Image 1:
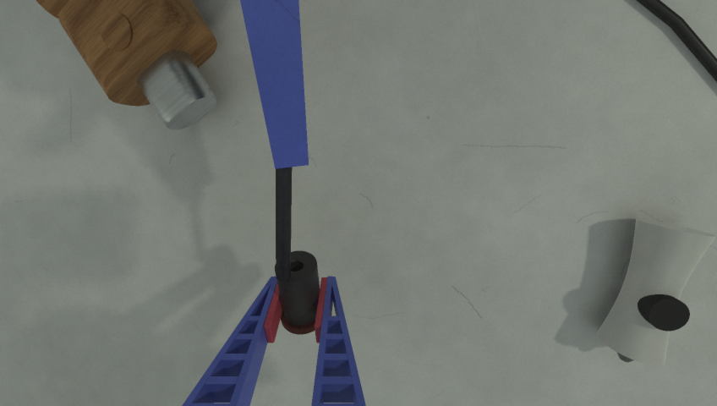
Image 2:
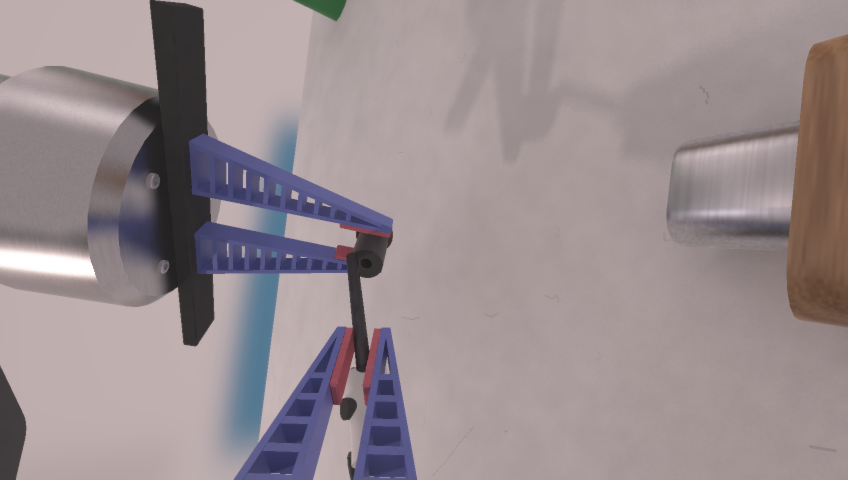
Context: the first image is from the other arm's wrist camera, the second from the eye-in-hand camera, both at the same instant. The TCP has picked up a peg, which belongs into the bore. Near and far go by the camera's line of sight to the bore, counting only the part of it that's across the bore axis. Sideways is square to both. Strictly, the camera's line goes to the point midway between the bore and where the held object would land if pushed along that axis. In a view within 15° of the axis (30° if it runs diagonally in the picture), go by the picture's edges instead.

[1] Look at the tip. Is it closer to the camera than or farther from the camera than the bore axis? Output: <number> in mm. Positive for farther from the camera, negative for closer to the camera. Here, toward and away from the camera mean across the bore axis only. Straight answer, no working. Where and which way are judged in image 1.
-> -4.6
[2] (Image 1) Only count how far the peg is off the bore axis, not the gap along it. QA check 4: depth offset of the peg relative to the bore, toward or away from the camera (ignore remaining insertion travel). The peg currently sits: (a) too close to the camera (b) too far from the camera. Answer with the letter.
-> a
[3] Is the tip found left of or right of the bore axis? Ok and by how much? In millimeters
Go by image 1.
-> Left, 4.2 mm
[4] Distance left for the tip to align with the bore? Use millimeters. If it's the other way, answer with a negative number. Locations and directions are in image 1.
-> -4.2
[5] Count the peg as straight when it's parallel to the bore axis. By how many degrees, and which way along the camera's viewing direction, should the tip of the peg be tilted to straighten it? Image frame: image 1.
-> 14° away from the camera
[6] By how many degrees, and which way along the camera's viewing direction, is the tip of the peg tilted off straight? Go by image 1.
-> 14° toward the camera
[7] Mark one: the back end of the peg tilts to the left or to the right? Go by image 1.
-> right
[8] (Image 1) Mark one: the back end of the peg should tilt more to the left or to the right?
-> left
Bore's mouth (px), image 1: [296, 265]
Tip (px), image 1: [283, 278]
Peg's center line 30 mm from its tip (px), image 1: [283, 176]
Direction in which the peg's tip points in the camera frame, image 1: [-0.08, 0.95, 0.31]
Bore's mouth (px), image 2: [365, 264]
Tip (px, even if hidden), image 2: [351, 255]
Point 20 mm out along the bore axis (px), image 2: [355, 298]
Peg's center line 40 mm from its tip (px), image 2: [361, 346]
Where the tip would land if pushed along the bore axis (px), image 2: [352, 255]
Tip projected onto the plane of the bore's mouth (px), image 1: [283, 279]
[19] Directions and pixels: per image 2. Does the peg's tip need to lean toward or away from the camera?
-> It needs to lean away from the camera.
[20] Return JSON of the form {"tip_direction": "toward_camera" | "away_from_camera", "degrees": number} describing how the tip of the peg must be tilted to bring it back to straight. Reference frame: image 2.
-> {"tip_direction": "away_from_camera", "degrees": 3}
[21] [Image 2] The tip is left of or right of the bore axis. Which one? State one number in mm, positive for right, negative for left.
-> -5.9
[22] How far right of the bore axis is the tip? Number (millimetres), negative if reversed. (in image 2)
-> -5.9
